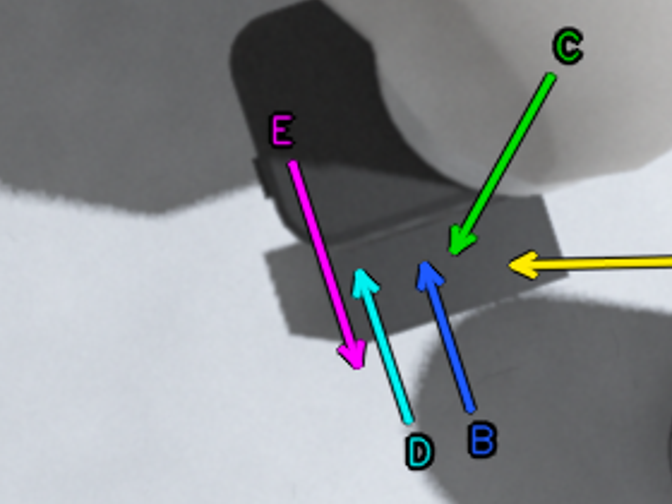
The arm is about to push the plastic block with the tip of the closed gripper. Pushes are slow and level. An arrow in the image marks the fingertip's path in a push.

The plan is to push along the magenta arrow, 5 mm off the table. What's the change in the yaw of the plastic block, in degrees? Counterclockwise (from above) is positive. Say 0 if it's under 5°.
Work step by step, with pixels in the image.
The push goes from (292, 163) to (357, 364).
In the image, it goes mostly down.
The center of mass is at (440, 269).
The push's line passes left of the center of mass.
Pushing down, left of the center of mass, turns it counterclockwise.
Answer: 57
